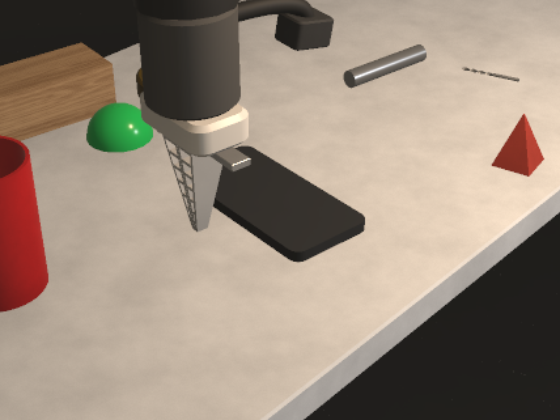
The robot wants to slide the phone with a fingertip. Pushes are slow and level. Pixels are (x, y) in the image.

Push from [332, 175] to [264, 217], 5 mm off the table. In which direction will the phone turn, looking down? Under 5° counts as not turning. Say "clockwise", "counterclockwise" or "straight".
clockwise
